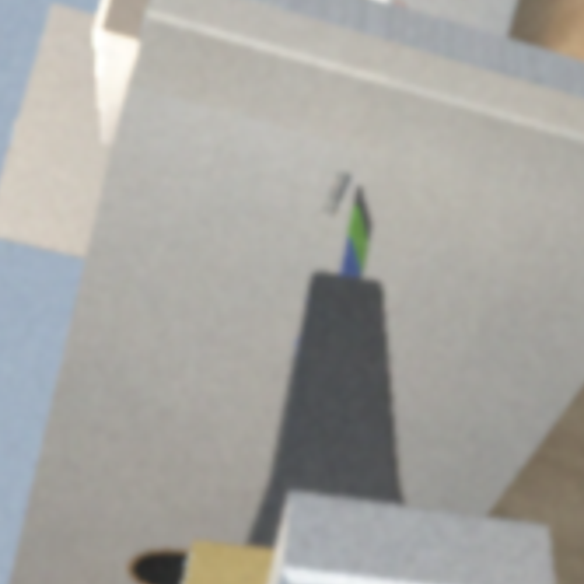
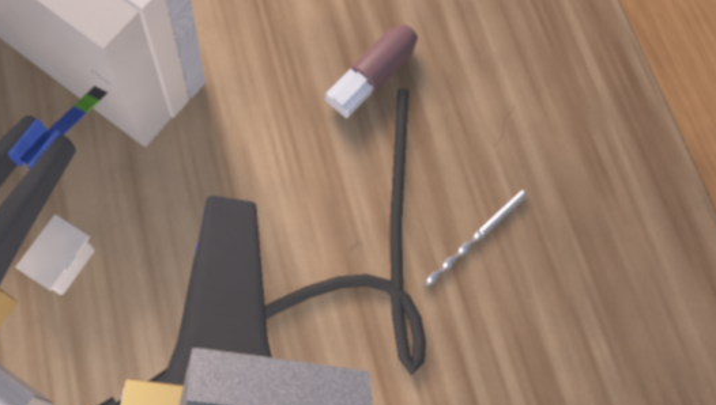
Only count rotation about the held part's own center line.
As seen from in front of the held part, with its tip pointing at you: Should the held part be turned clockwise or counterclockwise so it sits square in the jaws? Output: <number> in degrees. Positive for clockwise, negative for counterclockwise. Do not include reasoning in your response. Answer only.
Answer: -23
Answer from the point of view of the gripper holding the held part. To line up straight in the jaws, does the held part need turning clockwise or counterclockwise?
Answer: clockwise
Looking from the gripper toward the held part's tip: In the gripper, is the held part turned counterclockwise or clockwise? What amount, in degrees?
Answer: counterclockwise, 23°
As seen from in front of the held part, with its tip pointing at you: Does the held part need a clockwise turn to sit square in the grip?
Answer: no
